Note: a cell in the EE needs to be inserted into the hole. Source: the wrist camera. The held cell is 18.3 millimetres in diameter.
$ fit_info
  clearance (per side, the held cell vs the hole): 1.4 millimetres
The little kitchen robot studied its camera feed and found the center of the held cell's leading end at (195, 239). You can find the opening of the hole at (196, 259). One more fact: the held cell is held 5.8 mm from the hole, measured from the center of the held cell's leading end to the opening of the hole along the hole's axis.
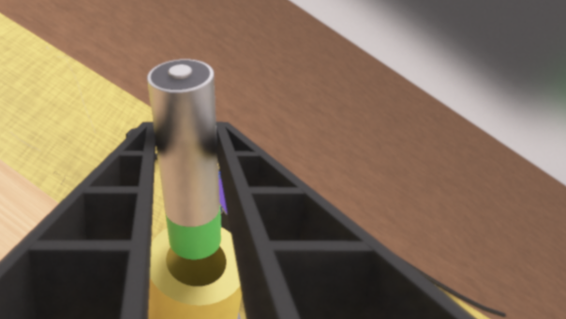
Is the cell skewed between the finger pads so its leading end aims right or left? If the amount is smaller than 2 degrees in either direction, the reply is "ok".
Right

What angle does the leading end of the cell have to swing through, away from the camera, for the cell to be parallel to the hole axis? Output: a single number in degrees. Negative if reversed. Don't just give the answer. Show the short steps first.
Leading end at (195, 239)
50 mm back along its center line: (184, 119)
If it were straight, that would be at (202, 129)
The difference has a component of 9.6 px away from the camera
At about 2.23 px/mm, that's 9.6 / 2.23 = 4.3 mm
Its rear end leans asin(4.3 / 50) = 5° that way, so its leading end points towards the camera
=> 5

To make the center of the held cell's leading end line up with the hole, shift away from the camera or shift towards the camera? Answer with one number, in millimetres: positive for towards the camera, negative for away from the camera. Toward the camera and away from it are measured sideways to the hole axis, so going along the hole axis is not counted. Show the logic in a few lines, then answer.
Leading end at (195, 239), hole at (196, 259)
Gap along the axis ≈ 5.8 mm
Pushed straight in, it lands at (194, 249)
Its miss has a component of 10.2 px away from the camera
Scale that way ≈ 2.38 px/mm
Offset = 10.2 / 2.38 = 4.3 mm
=> 4.3
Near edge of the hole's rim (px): (194, 286)
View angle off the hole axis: 36 degrees
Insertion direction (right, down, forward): [-0.01, 0.76, 0.65]
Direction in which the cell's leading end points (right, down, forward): [0.09, 0.82, 0.57]
